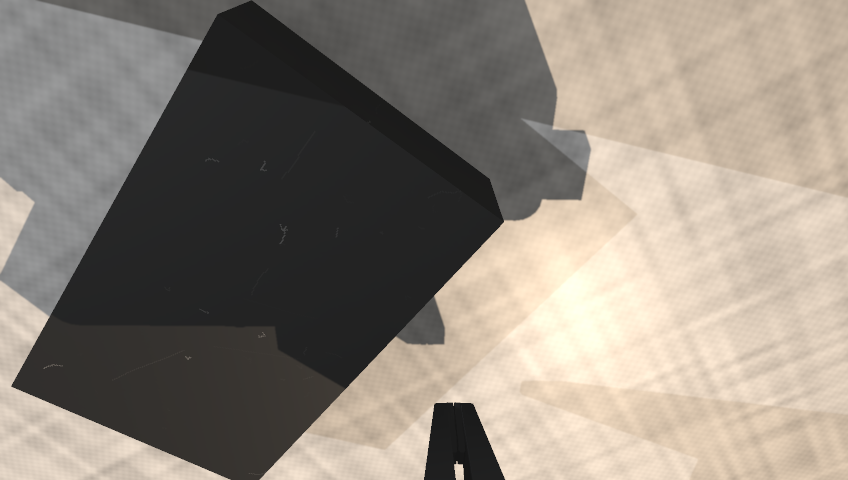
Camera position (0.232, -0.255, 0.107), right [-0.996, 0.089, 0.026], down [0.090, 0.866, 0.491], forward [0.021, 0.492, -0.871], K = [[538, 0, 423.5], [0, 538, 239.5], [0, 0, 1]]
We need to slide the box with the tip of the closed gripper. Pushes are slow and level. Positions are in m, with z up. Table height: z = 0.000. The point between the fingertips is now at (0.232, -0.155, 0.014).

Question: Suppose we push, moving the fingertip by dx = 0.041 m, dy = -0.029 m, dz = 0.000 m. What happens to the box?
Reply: It slides, and turns clockwise by about 15° (seen from above).

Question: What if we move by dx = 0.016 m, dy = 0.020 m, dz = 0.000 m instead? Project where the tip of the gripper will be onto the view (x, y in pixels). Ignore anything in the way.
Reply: (397, 468)

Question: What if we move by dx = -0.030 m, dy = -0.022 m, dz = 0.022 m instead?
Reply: (614, 399)

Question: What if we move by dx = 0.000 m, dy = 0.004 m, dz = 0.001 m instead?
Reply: (454, 425)
